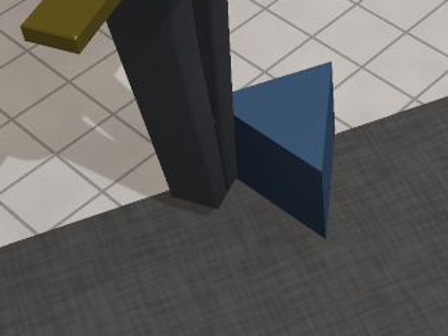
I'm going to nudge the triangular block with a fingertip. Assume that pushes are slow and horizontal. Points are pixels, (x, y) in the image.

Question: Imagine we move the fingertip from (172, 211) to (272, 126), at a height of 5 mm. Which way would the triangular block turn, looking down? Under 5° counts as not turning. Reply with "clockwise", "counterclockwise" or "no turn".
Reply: clockwise
